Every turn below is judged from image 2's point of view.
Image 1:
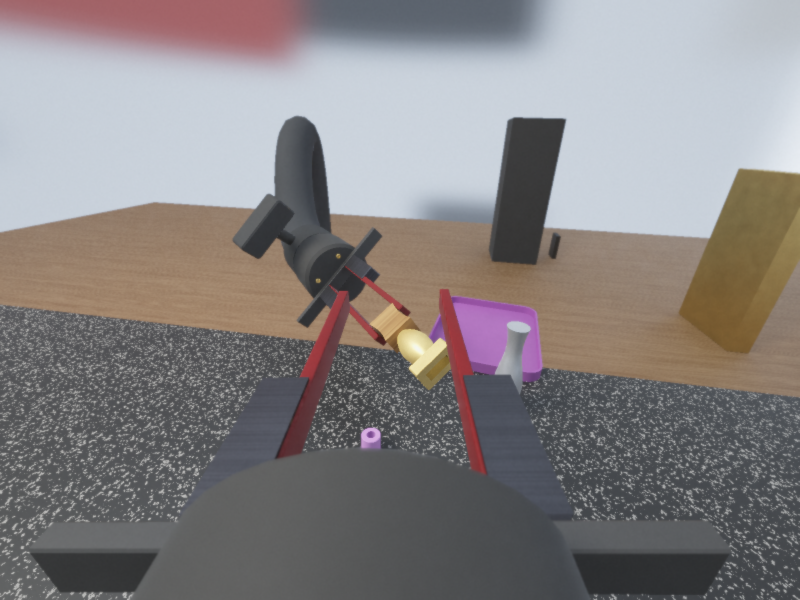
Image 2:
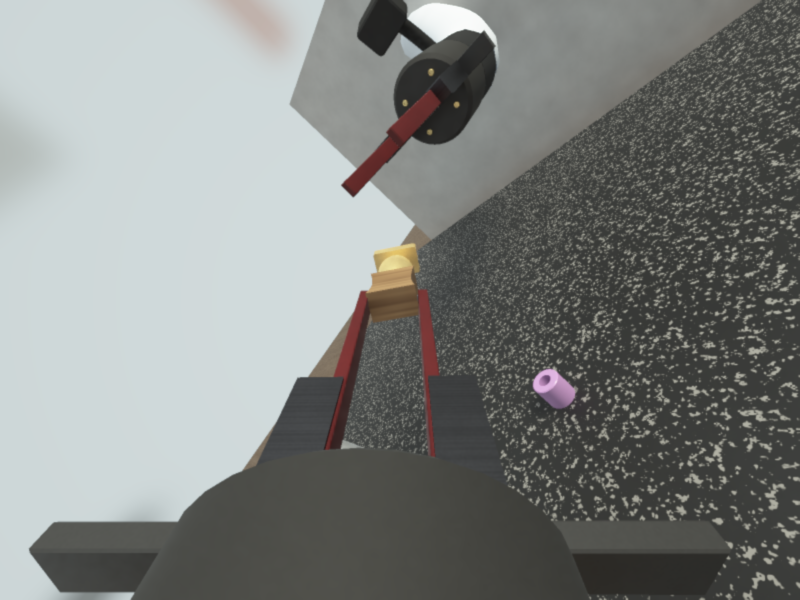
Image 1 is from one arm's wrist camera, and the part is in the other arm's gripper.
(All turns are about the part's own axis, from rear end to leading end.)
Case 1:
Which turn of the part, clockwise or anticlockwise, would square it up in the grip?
clockwise
